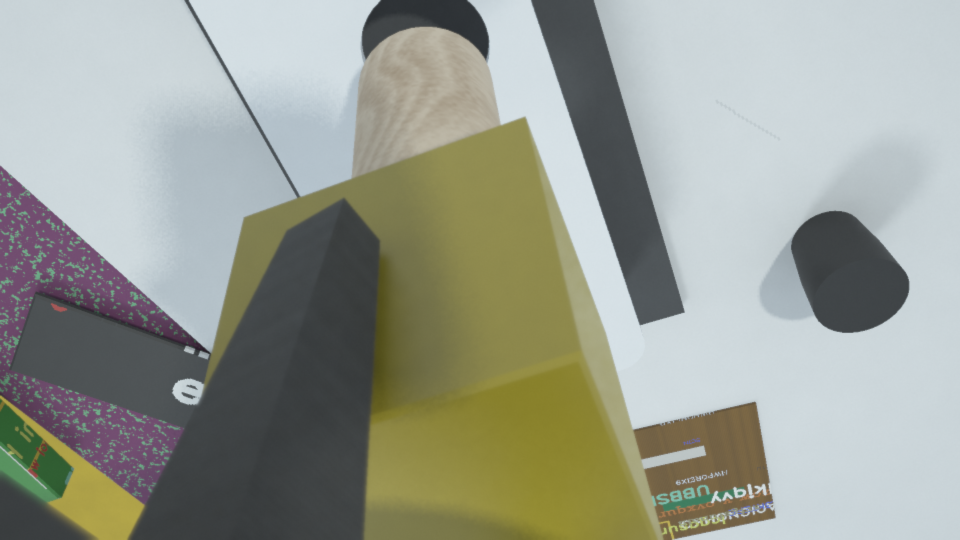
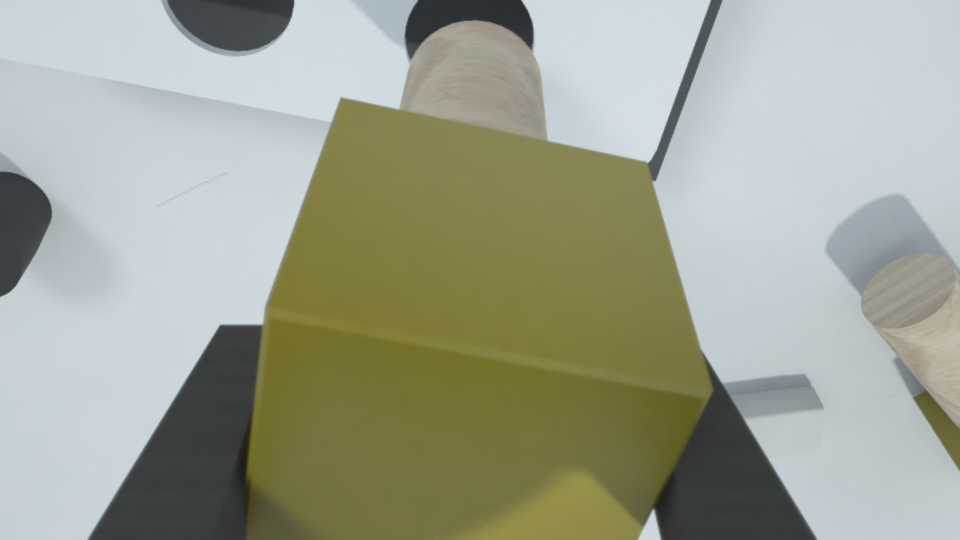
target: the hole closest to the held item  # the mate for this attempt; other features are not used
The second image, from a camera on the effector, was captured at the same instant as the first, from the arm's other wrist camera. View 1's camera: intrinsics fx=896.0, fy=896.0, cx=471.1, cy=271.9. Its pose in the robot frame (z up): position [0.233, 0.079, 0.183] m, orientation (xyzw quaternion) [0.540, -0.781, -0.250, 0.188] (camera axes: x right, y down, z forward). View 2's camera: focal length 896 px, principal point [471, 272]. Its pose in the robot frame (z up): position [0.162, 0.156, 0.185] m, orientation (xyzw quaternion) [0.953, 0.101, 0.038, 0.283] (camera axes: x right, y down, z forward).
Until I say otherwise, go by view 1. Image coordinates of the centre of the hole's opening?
[425, 48]

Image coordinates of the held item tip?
[425, 91]

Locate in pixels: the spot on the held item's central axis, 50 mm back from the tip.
[437, 283]

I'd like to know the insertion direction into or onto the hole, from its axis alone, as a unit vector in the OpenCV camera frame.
[-0.02, -0.59, 0.80]

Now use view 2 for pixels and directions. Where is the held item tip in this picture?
[474, 87]

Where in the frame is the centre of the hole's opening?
[469, 41]

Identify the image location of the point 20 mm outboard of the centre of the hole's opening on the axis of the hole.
[471, 83]

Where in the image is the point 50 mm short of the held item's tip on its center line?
[463, 261]

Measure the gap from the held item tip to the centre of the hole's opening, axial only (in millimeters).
19.5 mm

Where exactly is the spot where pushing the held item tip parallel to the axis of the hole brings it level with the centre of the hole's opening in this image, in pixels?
[472, 46]

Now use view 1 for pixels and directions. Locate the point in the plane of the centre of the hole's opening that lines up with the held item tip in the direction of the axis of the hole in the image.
[427, 44]

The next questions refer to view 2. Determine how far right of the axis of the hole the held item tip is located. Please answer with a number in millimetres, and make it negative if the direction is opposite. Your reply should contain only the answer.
0.4

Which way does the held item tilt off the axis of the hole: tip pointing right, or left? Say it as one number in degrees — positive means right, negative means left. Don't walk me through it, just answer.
2

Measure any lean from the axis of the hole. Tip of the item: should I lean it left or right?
Left.

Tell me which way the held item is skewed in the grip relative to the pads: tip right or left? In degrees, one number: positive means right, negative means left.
2

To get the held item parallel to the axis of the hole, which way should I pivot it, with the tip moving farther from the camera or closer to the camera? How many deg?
farther, 1 degree

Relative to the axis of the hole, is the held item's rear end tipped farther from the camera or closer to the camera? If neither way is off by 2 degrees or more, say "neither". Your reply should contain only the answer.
neither

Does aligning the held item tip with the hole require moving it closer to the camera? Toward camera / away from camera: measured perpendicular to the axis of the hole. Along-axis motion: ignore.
yes

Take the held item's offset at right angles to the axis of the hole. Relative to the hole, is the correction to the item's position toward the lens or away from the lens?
Toward the lens

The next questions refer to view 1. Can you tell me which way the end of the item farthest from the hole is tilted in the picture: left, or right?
Right

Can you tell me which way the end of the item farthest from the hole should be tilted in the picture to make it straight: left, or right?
Left
